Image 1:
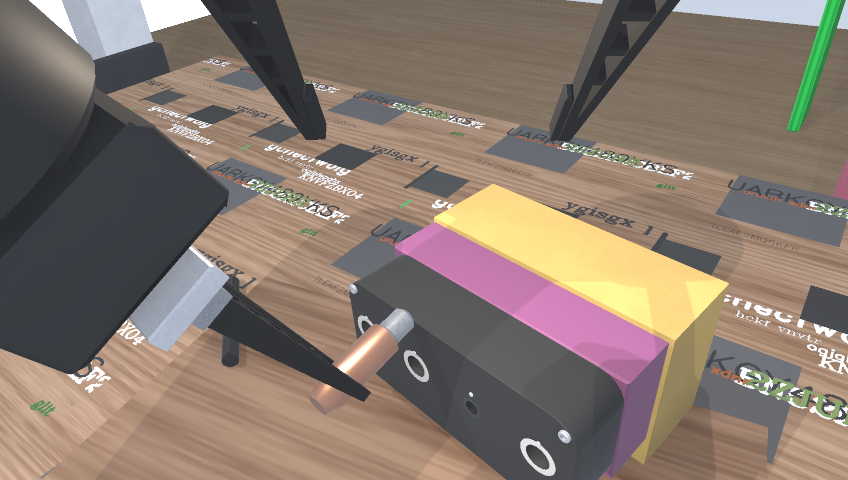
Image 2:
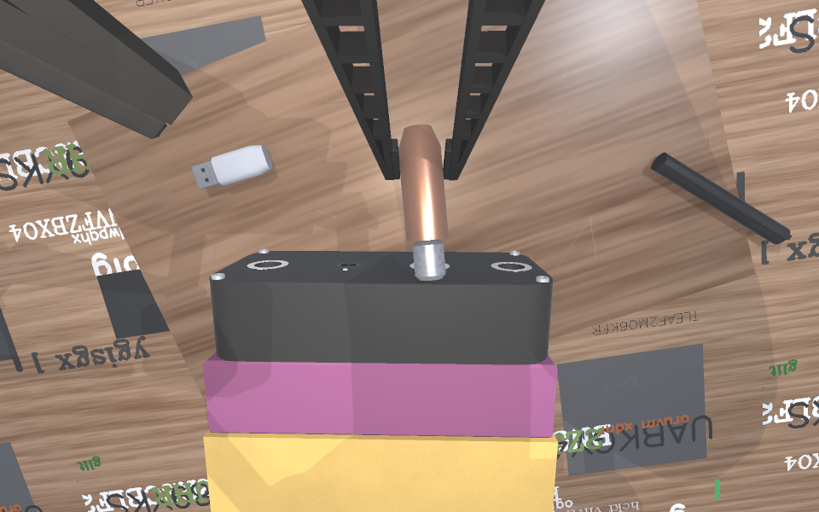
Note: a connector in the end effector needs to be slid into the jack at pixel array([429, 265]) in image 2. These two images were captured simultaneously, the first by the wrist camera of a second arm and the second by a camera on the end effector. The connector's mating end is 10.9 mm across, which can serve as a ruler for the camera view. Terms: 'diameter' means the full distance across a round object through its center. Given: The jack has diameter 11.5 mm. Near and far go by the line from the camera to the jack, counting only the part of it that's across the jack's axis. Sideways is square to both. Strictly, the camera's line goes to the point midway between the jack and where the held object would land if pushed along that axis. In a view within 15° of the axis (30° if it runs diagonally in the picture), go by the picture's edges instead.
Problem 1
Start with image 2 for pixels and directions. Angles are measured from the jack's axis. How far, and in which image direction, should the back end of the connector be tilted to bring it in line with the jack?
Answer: 6° to the right
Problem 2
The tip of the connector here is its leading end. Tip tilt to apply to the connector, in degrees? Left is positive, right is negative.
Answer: +6°
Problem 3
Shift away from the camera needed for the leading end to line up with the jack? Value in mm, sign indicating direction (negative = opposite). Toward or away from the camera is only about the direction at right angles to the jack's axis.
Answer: 33
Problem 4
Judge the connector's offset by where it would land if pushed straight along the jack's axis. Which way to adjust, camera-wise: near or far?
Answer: Far.
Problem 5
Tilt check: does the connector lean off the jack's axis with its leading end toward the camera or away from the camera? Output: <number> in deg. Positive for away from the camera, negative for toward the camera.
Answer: -9
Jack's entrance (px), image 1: (416, 366)
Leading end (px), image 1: (406, 315)
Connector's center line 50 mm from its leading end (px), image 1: (322, 399)
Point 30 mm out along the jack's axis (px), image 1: (366, 403)
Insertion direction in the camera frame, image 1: [0.72, -0.43, 0.54]
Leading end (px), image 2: (430, 279)
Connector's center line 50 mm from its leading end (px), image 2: (418, 137)
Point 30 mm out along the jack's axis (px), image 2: (430, 195)
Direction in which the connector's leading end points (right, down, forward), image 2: [0.09, 1.00, 0.04]
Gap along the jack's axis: 3 mm
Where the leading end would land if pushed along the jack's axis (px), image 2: (430, 287)
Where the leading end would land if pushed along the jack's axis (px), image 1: (411, 312)
